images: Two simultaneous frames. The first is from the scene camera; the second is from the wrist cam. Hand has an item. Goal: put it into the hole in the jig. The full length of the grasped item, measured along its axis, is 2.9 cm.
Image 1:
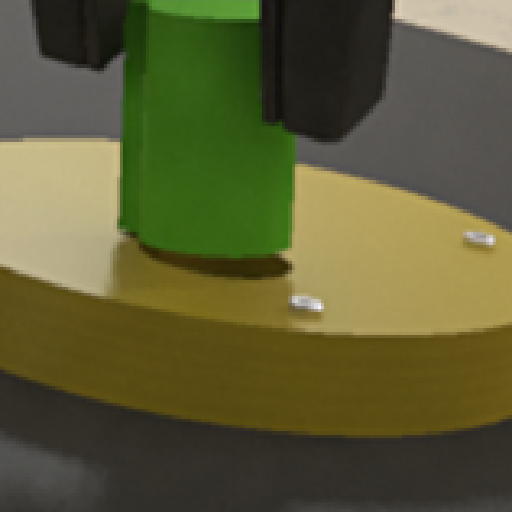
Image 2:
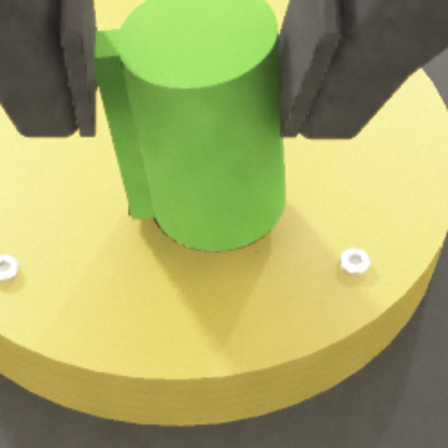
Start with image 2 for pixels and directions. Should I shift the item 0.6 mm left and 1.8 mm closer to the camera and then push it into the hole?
Not yet. That move goes the wrong way. Swing the item's top 6° right, pivoting on its leading end. Shift the item 0.6 mm left and 1.8 mm farther from the camera. Then slide it straight in.

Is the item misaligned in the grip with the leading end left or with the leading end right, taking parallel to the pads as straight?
right
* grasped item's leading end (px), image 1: (214, 240)
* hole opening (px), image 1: (215, 255)
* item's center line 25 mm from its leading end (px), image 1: (223, 43)
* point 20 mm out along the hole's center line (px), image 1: (238, 102)
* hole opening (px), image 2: (215, 200)
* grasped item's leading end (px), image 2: (219, 198)
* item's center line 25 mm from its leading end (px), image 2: (200, 61)
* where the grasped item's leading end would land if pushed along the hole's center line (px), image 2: (218, 209)
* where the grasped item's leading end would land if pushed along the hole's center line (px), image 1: (212, 259)
